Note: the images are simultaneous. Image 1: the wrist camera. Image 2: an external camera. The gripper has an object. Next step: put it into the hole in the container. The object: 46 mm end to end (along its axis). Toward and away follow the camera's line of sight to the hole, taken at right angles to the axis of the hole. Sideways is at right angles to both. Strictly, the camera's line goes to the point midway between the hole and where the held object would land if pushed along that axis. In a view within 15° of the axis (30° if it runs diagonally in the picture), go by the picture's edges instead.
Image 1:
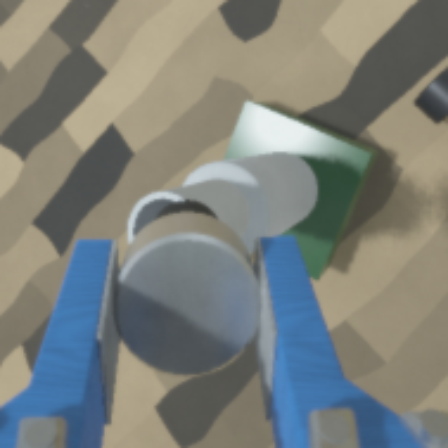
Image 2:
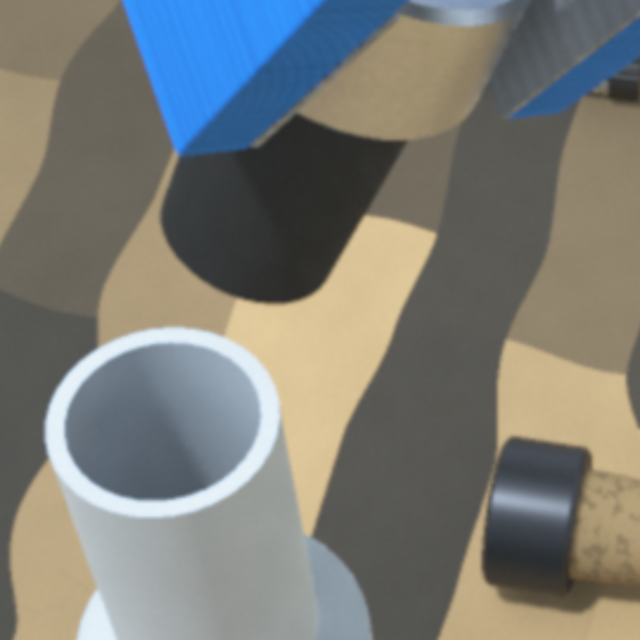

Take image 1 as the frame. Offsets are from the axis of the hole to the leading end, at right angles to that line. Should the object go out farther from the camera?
Yes
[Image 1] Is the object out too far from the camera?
No
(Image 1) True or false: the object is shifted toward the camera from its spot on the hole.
True
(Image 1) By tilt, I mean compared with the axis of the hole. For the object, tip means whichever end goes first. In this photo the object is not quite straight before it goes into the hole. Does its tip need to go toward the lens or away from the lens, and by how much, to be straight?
Toward the lens, 20°
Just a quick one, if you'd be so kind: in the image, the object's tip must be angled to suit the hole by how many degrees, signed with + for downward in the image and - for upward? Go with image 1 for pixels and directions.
+17°
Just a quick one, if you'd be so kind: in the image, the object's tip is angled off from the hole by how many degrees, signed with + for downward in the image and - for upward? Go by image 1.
-17°
